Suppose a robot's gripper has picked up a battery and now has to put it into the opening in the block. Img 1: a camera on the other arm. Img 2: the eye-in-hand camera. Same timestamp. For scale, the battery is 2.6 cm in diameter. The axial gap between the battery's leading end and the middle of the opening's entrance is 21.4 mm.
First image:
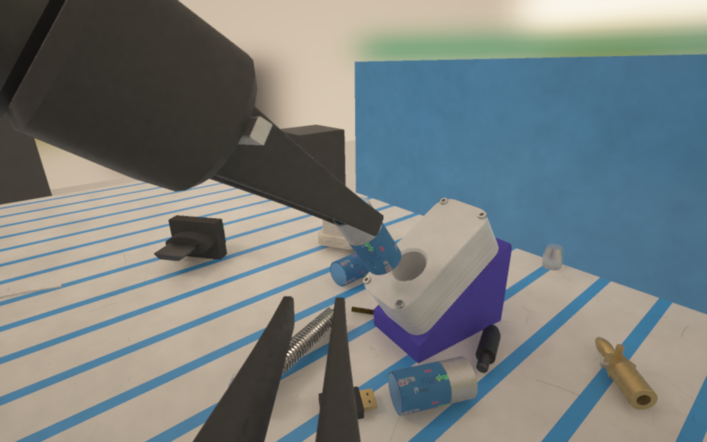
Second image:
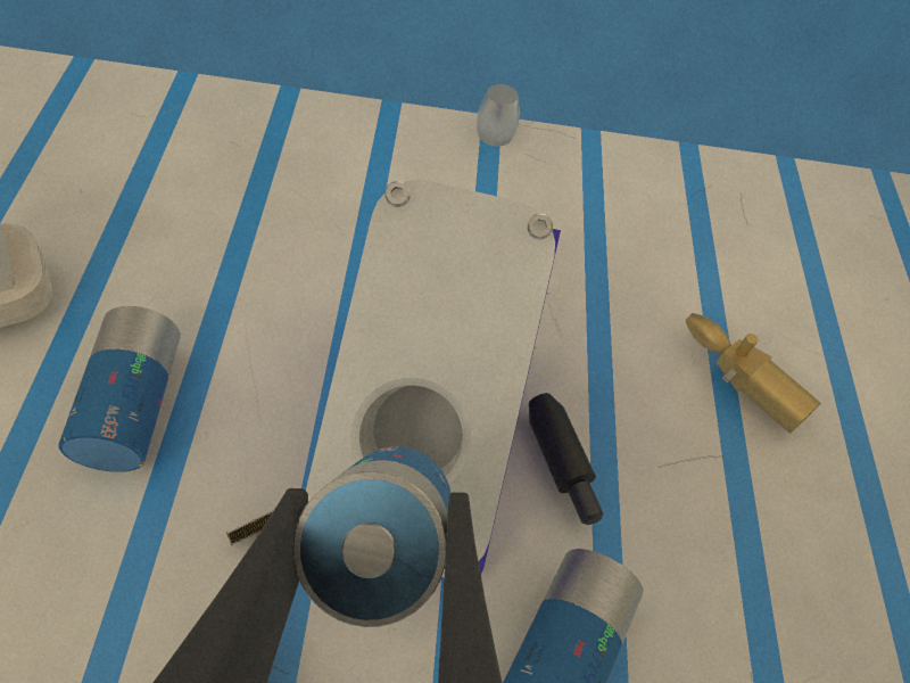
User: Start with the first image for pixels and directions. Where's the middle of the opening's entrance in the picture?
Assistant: [407, 264]

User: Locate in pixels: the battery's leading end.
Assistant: [384, 260]

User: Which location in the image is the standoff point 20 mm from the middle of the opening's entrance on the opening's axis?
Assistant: [396, 247]

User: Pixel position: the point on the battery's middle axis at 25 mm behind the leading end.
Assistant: [368, 237]

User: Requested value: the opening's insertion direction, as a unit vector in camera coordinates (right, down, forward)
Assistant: [0.46, 0.67, 0.58]

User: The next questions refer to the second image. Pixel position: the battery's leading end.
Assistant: [396, 502]

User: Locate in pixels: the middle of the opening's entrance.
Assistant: [410, 437]

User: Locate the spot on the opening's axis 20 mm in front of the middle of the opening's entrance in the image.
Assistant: [404, 443]

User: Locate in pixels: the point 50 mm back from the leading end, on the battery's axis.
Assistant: [369, 549]

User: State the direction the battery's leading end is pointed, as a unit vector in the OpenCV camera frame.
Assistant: [0.01, 0.05, 1.00]

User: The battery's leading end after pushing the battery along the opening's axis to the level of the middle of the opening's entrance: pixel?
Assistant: [403, 489]

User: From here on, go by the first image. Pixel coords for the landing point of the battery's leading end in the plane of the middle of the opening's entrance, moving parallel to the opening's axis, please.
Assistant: [396, 278]

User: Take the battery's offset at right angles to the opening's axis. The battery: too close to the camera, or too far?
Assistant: Too close

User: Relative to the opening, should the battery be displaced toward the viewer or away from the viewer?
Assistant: Away from the viewer

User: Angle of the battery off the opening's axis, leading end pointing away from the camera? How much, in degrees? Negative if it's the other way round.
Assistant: 0

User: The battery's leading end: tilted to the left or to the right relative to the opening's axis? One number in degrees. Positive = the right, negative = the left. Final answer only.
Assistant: 0
